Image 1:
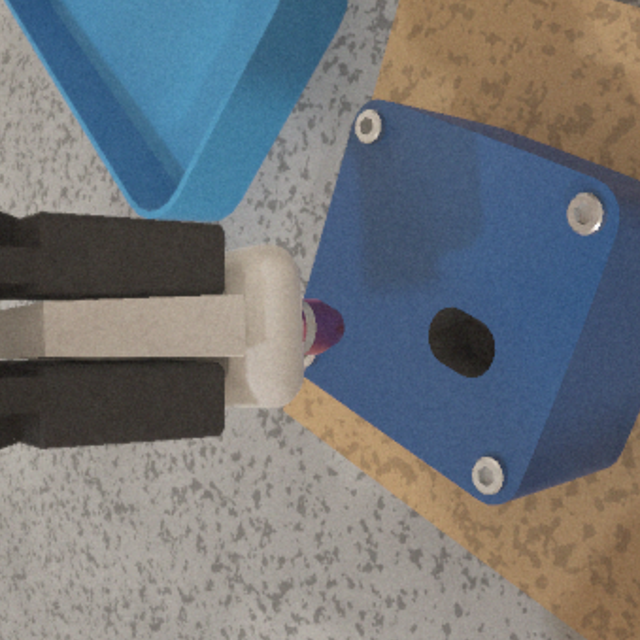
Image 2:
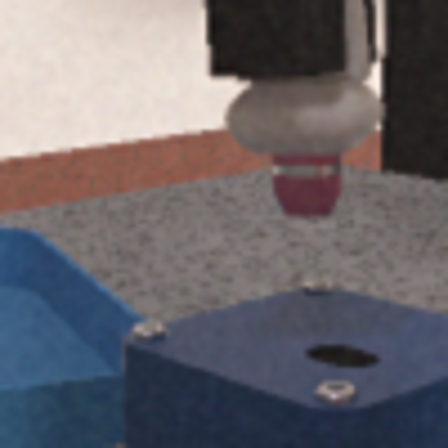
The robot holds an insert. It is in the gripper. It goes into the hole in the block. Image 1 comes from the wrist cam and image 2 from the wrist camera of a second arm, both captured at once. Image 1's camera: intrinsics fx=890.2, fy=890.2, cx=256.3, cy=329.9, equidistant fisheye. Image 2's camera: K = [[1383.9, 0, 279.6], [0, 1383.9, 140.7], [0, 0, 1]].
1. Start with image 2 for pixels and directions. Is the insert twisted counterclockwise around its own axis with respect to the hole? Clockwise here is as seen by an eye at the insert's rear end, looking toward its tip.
Yes
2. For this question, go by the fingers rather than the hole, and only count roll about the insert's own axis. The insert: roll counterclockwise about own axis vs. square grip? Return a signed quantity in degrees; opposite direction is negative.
3
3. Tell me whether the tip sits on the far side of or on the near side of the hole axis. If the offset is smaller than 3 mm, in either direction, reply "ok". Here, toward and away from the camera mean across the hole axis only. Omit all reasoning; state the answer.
Far side
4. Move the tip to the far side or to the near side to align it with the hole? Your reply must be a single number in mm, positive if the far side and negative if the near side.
-5.7
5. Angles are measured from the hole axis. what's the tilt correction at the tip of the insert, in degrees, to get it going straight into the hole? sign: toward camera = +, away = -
-2°
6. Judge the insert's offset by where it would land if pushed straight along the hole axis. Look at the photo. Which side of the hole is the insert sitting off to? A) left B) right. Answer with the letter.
A
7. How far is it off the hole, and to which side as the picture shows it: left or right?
6.2 mm to the left
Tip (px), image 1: (325, 327)
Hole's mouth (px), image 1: (460, 342)
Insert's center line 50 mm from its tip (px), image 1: (23, 332)
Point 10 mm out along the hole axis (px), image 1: (423, 345)
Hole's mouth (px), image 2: (342, 356)
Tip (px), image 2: (308, 214)
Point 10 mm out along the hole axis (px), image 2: (342, 301)
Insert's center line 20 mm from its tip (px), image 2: (305, 104)
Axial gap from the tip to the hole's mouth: 24.5 mm
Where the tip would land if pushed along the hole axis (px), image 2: (307, 346)
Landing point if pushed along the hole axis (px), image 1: (424, 322)
